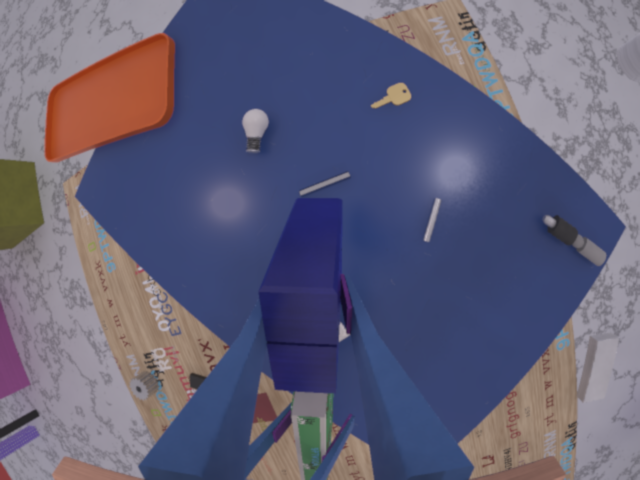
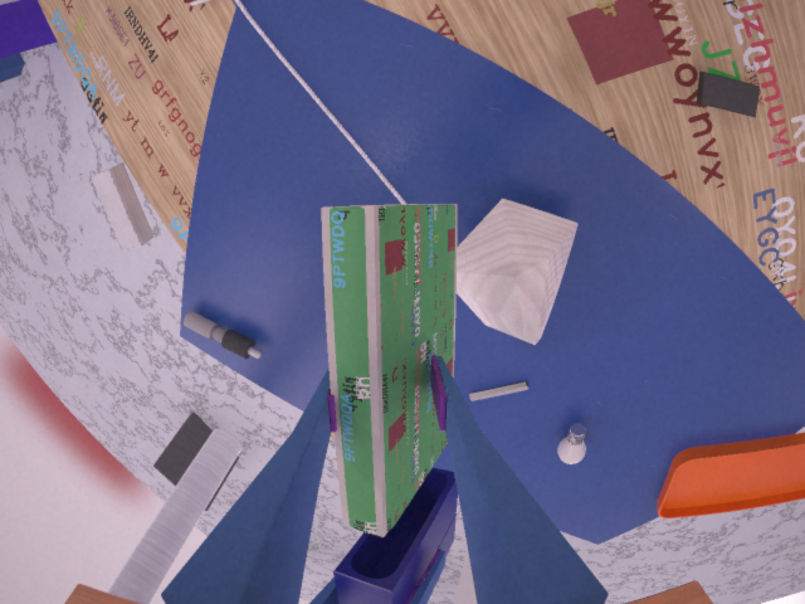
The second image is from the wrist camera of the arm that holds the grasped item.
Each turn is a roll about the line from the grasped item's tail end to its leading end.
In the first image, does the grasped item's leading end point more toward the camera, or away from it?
toward

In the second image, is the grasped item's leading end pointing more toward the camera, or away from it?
away

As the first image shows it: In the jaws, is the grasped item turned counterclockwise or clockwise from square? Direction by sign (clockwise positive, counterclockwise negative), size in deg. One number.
-25
